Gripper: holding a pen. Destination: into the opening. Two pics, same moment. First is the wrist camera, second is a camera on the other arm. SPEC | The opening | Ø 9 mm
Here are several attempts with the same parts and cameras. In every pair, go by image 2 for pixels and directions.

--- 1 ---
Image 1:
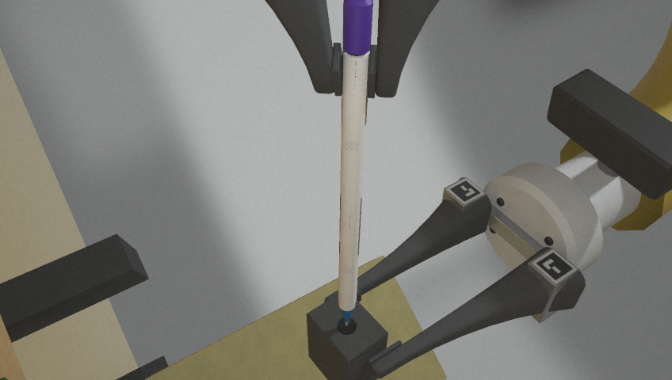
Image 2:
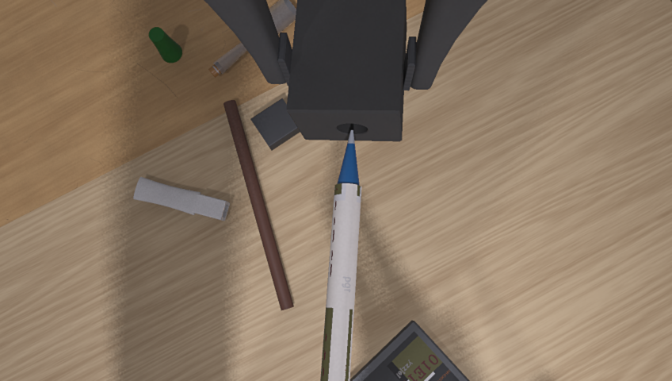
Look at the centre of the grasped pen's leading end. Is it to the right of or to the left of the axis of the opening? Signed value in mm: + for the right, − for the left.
0.0

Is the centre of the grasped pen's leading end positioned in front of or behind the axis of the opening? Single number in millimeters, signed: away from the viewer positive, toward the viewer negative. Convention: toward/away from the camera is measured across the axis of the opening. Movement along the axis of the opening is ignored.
0.0

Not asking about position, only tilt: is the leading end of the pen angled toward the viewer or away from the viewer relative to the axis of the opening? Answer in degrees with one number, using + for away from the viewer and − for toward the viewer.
0

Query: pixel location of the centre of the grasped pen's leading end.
(352, 130)

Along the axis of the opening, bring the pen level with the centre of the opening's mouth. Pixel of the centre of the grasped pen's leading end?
(352, 129)

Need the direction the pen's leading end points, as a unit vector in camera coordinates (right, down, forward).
[0.07, -0.97, 0.23]

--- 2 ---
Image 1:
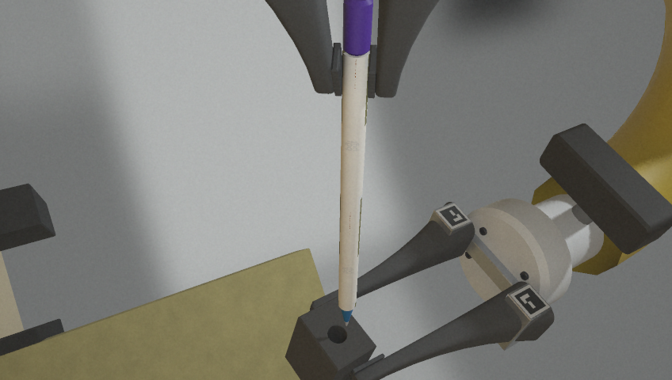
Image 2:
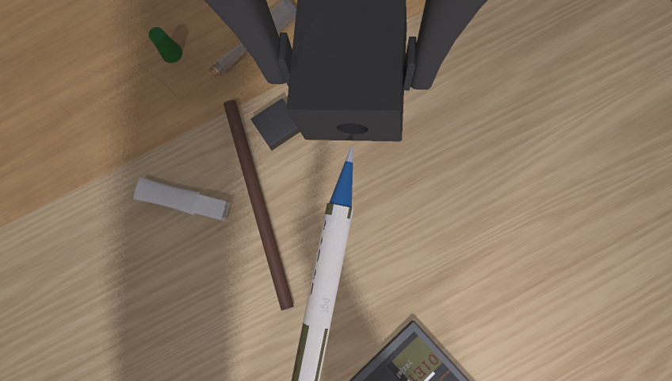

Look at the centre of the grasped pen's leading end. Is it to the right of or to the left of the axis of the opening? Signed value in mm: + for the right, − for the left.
0.3

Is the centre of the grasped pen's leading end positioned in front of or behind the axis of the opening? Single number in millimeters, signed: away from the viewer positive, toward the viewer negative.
-3.0

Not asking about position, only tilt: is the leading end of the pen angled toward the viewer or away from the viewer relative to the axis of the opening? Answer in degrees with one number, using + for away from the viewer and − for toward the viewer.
-11

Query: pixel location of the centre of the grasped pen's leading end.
(351, 147)

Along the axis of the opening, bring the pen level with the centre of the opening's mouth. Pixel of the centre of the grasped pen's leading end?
(353, 125)

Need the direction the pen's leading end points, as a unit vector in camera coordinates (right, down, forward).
[0.20, -0.98, 0.04]

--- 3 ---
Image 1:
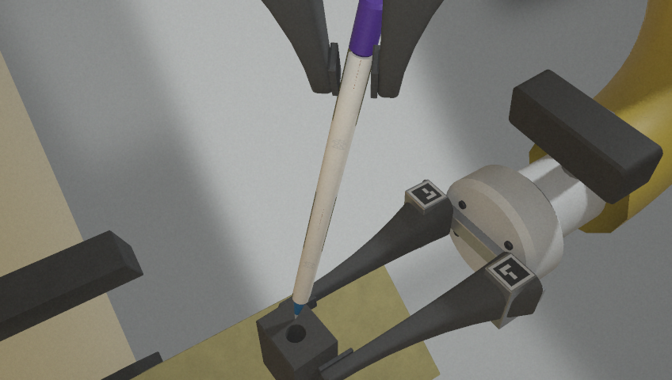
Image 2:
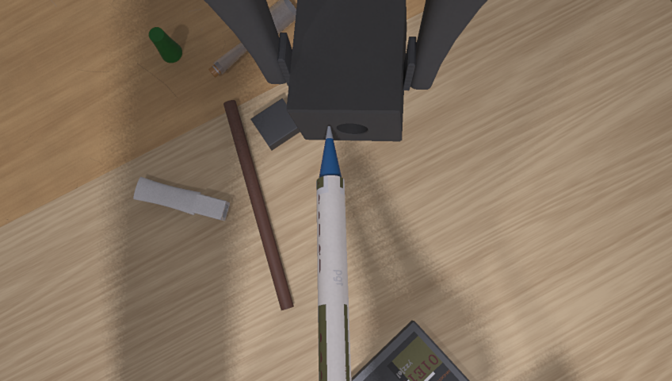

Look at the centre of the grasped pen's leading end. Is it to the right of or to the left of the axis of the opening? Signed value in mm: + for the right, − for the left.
-6.6

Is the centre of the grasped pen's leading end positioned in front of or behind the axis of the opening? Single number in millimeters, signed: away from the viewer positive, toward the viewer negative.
-3.1

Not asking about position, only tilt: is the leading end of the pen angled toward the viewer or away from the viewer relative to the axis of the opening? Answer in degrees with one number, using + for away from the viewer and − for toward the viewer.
9

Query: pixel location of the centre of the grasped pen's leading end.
(329, 126)

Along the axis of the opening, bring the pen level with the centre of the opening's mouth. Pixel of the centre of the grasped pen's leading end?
(329, 123)

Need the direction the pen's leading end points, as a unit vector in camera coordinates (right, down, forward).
[-0.03, -0.93, 0.38]
